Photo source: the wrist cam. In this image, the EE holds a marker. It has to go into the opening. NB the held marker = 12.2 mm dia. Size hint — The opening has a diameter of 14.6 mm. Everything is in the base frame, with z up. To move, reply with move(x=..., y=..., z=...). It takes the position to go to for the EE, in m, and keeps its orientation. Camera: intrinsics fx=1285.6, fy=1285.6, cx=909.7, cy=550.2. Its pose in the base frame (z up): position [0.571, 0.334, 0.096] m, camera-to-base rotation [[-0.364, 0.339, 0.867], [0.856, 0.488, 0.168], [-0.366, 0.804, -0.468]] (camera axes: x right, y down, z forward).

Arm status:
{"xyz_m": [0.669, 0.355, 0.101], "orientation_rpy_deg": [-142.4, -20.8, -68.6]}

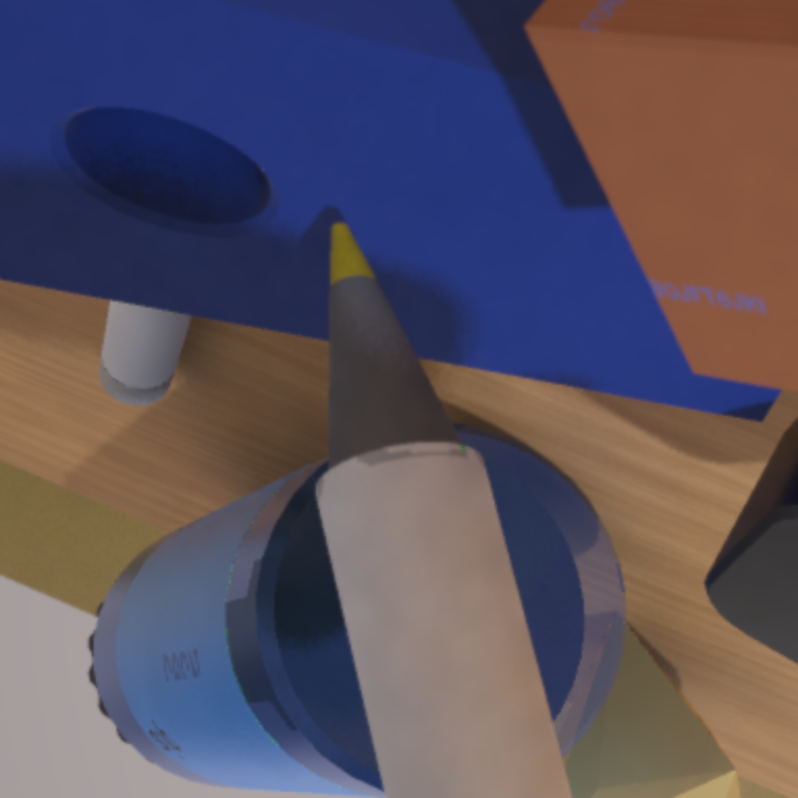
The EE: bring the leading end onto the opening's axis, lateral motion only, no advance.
move(x=0.671, y=0.343, z=0.106)
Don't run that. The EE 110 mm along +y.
move(x=0.669, y=0.465, z=0.101)
